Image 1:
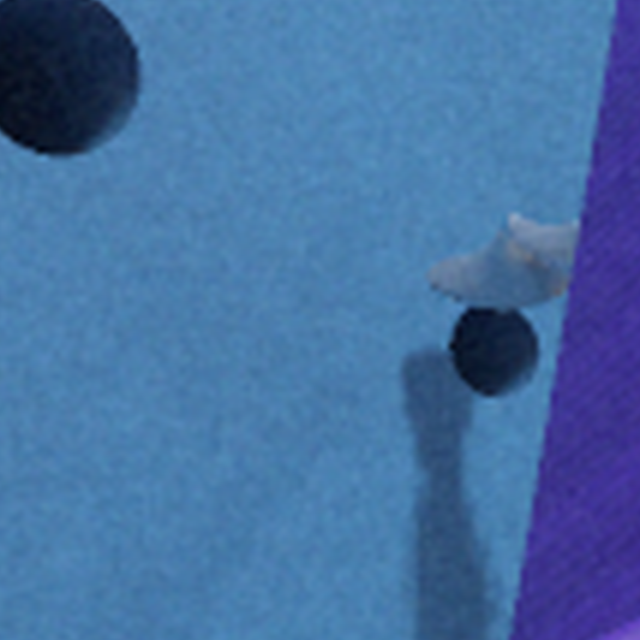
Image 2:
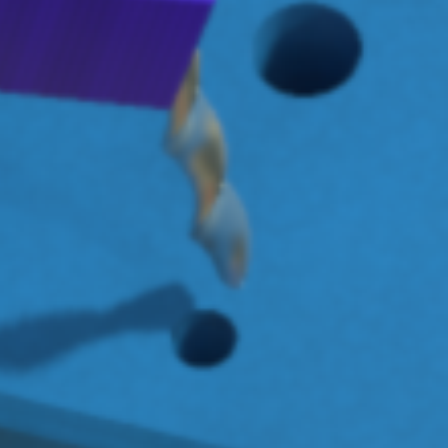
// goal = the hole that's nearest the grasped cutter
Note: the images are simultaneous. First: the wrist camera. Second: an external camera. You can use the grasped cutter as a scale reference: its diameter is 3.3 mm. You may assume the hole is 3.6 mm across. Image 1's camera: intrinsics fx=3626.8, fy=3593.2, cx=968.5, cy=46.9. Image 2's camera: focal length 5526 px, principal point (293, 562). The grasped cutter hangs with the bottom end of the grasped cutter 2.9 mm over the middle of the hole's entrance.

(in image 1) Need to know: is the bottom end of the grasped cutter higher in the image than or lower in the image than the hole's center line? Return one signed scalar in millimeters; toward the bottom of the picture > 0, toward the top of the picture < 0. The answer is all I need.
-2.8

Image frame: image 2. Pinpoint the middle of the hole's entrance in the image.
(204, 338)

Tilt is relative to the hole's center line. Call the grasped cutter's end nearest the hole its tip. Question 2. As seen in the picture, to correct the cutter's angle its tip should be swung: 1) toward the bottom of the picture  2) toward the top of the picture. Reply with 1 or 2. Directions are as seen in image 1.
1

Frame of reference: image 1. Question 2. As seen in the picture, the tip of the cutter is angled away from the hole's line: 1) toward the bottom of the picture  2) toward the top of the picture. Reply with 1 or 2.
2

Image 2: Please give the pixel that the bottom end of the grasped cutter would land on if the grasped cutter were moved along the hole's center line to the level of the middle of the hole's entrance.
(232, 292)

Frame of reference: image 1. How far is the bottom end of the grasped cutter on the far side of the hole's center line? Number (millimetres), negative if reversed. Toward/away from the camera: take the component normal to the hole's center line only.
-1.5

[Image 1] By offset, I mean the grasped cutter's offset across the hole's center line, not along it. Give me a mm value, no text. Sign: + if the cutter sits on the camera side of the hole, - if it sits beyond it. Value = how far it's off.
1.5

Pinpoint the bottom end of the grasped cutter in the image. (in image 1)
(469, 275)

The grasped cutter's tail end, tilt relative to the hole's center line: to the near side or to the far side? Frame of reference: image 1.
Near side

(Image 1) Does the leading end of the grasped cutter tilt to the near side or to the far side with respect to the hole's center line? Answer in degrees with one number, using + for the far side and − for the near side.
4

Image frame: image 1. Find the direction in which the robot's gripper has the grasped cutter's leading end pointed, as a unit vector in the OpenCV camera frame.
[-0.52, 0.17, 0.84]

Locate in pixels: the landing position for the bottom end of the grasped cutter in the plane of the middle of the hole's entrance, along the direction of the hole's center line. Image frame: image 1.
(432, 290)

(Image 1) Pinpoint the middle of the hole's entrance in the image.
(495, 349)

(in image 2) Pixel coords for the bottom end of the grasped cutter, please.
(228, 265)

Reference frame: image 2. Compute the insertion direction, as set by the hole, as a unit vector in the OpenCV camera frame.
[0.06, 0.45, 0.89]

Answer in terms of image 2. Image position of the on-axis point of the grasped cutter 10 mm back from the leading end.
(198, 164)
